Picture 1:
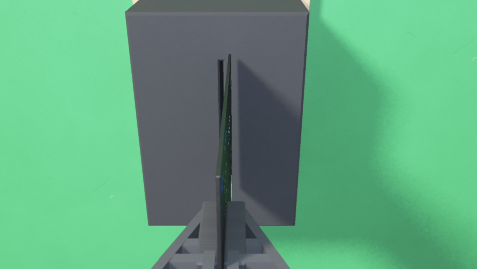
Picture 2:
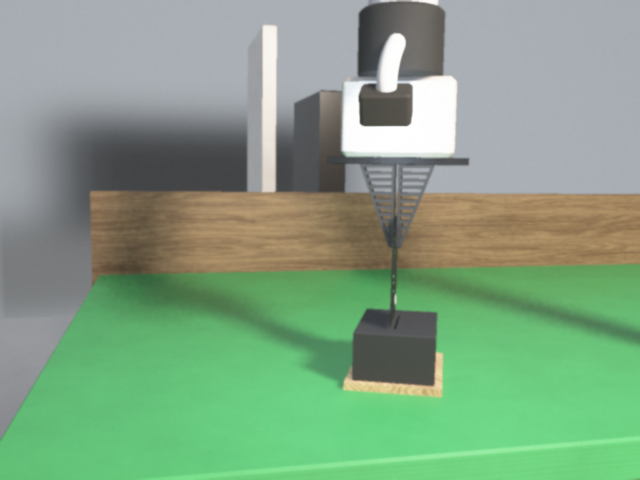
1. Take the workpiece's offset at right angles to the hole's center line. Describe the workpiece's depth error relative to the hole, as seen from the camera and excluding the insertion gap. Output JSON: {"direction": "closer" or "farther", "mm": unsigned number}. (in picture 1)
{"direction": "closer", "mm": 4.0}

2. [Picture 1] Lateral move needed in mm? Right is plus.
-2.9 mm
